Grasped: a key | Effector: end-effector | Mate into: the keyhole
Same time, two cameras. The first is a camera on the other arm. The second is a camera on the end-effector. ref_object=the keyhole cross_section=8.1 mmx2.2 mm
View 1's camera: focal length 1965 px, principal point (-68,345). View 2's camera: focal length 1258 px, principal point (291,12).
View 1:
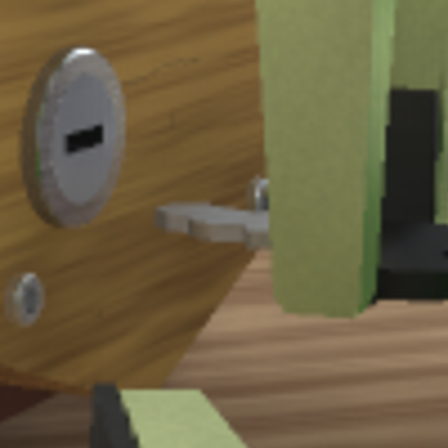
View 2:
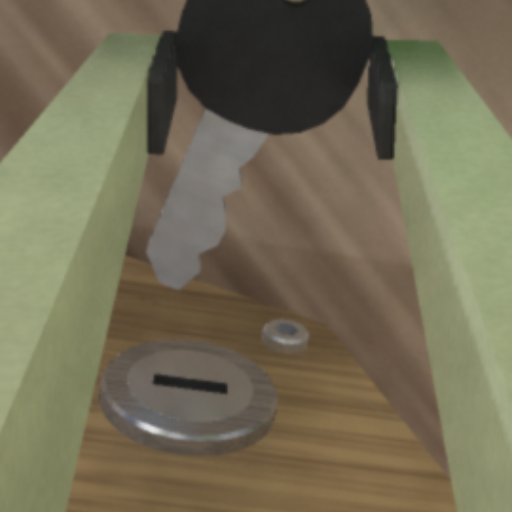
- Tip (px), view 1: (162,214)
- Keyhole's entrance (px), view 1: (84,139)
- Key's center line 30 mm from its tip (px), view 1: (397,257)
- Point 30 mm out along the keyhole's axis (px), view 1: (349,160)
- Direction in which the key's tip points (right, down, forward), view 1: [-0.67, -0.19, 0.72]
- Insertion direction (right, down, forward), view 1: [-0.83, -0.13, 0.54]
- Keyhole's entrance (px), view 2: (190,384)
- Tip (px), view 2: (169,282)
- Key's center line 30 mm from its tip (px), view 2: (270,46)
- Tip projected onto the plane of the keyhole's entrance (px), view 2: (161,340)
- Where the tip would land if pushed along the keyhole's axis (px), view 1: (102,208)
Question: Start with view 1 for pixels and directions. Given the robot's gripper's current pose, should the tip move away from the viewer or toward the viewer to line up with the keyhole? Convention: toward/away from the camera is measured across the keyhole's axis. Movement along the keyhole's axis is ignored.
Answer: Toward
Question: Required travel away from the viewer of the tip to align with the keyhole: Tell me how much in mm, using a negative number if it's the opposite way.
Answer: -5.6
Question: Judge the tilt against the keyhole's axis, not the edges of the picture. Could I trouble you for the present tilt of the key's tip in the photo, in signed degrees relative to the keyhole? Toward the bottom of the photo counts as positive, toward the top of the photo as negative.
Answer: -3°
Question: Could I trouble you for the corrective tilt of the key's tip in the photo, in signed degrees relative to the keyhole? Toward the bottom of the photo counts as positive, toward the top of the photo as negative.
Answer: +3°
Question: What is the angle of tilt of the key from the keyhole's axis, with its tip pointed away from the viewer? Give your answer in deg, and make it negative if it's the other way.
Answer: +13
